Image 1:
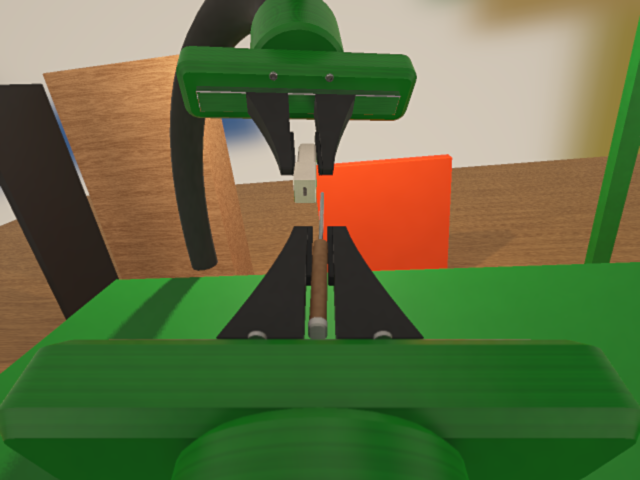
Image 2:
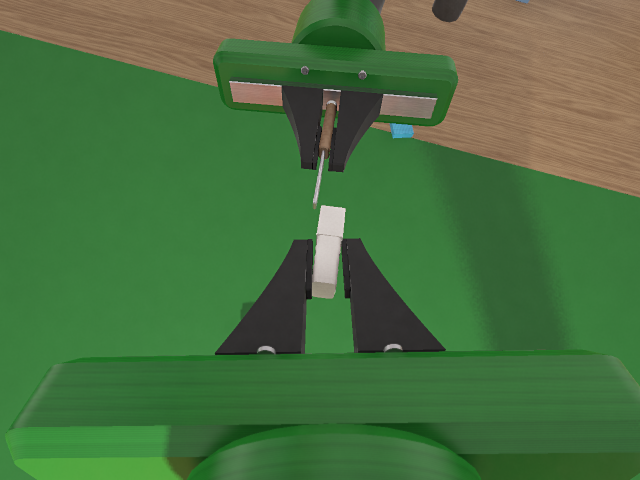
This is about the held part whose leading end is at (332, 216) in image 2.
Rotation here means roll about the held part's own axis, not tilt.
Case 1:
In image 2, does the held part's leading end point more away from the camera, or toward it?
away

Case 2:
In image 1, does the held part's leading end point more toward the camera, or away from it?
toward

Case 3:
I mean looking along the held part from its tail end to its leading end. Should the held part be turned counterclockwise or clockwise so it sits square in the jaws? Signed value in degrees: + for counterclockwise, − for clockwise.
5
